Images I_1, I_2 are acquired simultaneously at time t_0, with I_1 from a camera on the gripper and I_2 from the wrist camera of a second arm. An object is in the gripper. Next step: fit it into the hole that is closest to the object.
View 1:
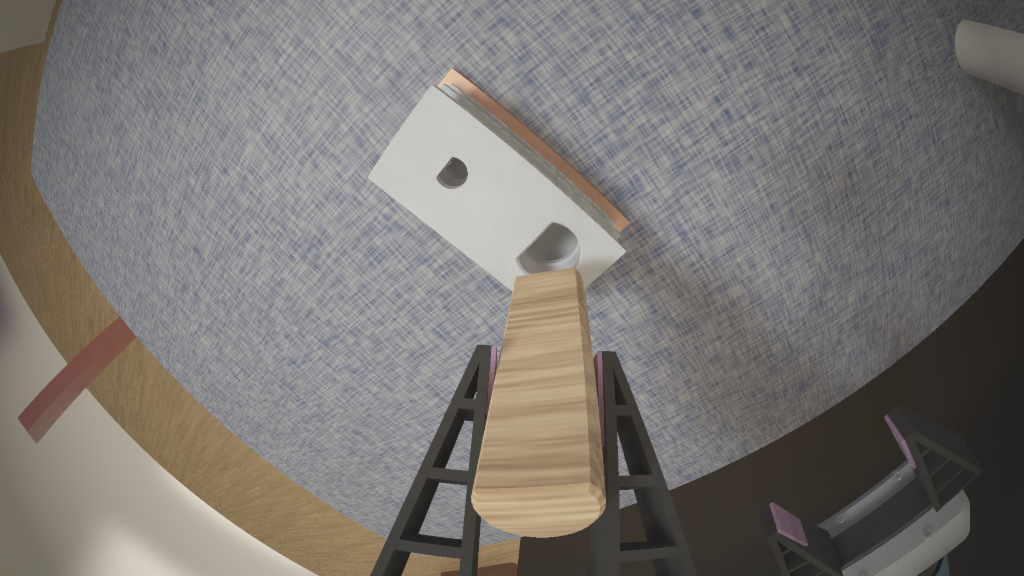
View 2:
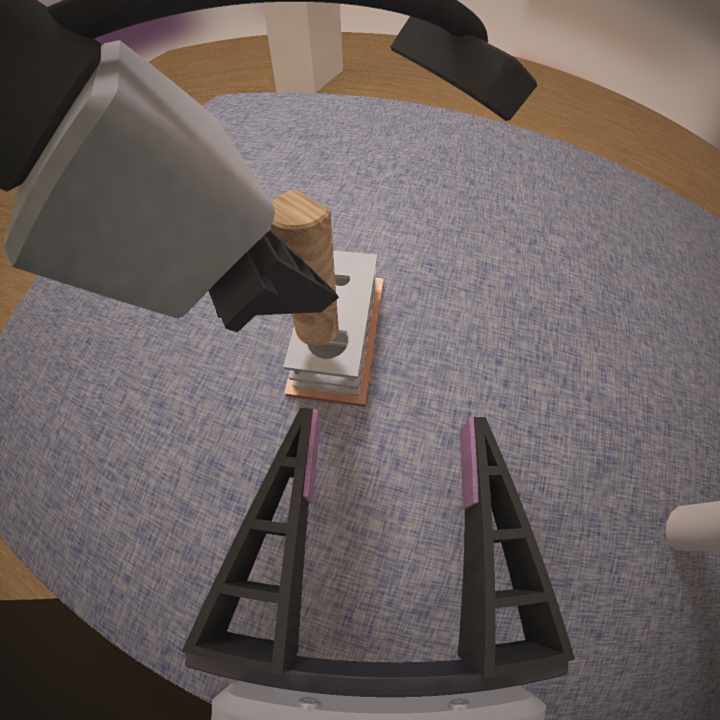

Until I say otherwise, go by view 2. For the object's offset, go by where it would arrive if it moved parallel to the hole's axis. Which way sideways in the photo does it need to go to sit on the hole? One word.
right
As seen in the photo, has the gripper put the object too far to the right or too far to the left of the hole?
It has put it too far to the left.
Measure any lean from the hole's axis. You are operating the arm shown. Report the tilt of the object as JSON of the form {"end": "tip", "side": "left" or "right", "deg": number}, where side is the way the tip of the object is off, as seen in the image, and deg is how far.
{"end": "tip", "side": "left", "deg": 2}
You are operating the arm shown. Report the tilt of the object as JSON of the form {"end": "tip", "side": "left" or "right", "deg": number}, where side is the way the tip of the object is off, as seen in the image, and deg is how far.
{"end": "tip", "side": "left", "deg": 2}
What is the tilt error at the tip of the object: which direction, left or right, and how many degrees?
Left, 2°
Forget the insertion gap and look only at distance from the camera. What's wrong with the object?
Too close to the camera.
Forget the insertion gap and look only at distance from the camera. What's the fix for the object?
Move it away from the camera.
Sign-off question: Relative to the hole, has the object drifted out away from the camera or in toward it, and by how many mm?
In toward the camera, 2.3 mm
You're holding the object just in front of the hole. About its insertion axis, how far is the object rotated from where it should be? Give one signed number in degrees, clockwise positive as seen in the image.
+37°
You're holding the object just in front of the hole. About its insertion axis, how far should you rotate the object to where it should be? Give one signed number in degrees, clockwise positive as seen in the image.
-37°
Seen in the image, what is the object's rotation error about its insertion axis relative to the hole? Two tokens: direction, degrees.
clockwise 37
